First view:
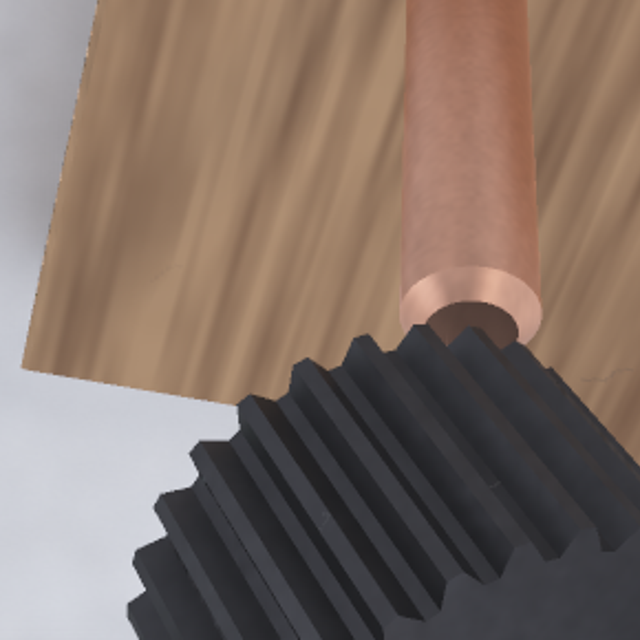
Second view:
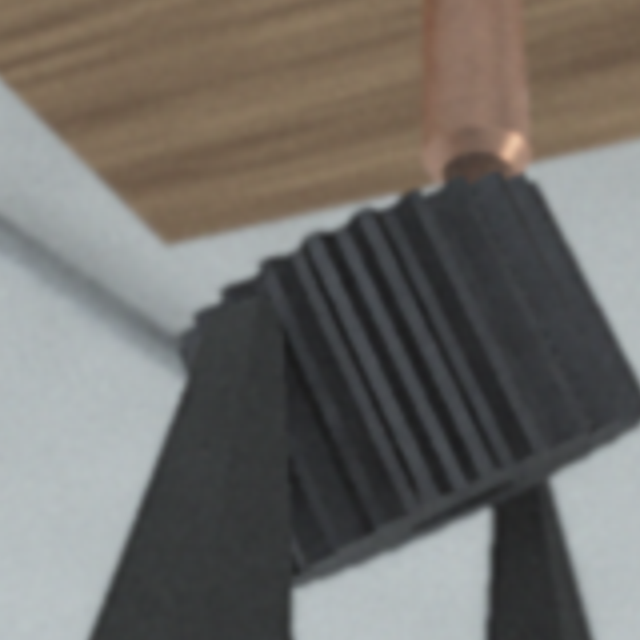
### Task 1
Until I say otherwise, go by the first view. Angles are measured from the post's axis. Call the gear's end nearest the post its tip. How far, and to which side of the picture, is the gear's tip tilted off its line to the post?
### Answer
27° to the left
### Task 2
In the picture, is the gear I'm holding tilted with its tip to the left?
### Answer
Yes
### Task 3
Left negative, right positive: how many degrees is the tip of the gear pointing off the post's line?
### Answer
-27°
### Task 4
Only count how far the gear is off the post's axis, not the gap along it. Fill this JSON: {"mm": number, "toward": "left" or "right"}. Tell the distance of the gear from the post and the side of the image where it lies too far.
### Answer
{"mm": 6.1, "toward": "left"}
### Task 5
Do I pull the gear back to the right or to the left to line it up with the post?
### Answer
right
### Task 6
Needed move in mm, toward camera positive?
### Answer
6.9 mm
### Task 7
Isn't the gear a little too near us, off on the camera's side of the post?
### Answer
No
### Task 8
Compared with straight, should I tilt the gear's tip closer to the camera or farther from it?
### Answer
Closer to the camera.
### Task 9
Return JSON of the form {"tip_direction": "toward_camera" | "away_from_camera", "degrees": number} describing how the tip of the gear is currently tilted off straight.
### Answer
{"tip_direction": "away_from_camera", "degrees": 13}
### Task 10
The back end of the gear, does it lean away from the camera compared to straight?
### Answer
No
